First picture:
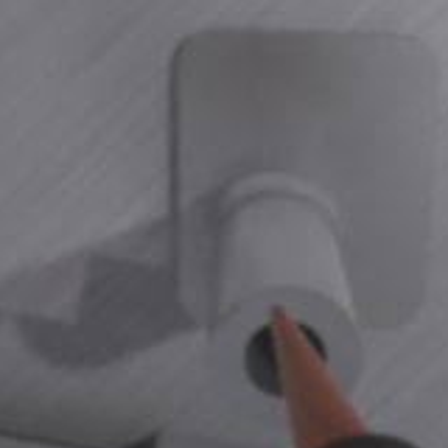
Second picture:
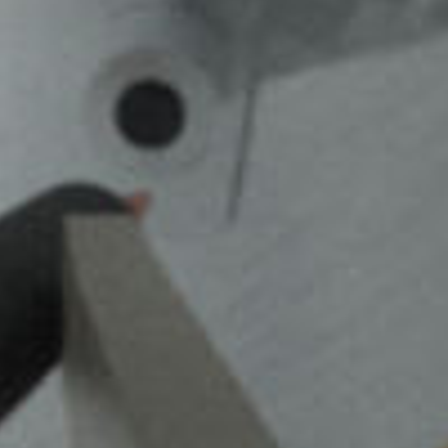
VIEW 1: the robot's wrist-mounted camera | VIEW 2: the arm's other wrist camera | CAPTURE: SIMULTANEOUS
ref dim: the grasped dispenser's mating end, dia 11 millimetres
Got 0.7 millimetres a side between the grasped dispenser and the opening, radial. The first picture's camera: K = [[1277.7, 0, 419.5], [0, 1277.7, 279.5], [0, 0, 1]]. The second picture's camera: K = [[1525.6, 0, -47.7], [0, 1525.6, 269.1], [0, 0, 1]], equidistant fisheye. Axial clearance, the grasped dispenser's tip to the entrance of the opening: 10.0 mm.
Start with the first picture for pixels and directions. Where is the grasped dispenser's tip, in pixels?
(277, 311)
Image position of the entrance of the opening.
(285, 359)
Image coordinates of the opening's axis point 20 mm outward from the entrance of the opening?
(291, 415)
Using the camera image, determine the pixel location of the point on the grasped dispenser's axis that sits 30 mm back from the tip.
(323, 421)
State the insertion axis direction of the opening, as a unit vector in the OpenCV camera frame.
[-0.14, -0.32, 0.94]
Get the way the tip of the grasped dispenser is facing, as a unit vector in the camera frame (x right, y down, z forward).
[-0.28, -0.41, 0.87]
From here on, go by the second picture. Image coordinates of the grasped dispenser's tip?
(147, 195)
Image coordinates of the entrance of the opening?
(150, 115)
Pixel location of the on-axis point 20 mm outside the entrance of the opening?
(142, 142)
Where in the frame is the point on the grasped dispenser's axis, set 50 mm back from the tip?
(75, 251)
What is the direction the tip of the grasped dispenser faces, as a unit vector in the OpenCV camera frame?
[0.31, -0.19, 0.93]
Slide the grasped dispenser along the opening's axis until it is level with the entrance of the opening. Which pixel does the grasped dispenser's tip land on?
(151, 180)
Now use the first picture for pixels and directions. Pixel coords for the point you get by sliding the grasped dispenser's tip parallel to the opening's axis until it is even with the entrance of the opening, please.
(275, 287)
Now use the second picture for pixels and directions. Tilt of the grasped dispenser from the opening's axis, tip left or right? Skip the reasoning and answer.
Right
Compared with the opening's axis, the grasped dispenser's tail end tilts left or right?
Left
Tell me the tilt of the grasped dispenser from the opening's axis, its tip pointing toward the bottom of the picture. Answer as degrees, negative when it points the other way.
7
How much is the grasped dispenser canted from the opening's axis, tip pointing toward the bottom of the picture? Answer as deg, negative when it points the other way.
7
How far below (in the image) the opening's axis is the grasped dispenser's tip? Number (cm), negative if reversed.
1.13
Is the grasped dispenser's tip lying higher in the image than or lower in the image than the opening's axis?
Lower
